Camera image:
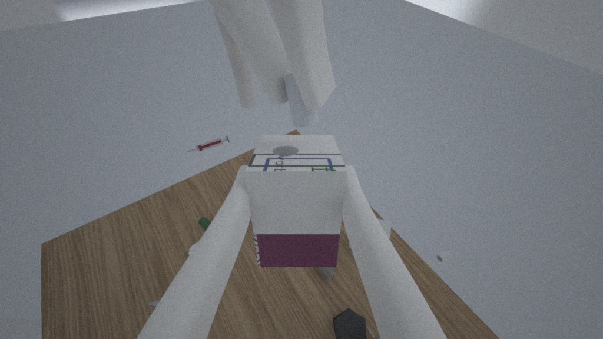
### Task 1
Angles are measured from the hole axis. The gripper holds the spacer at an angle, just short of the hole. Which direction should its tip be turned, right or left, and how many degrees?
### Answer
Left, 9 degrees

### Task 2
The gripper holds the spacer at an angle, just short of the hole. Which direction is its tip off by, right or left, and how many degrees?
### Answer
Right, 9 degrees

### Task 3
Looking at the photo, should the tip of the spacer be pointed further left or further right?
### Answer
It should be pointed further left.

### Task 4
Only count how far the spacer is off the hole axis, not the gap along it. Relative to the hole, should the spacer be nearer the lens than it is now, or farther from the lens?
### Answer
Nearer

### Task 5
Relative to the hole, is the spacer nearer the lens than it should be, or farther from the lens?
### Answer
Farther

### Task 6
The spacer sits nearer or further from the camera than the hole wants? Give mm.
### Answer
Further, 5.1 mm.

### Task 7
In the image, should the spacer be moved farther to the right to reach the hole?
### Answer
No
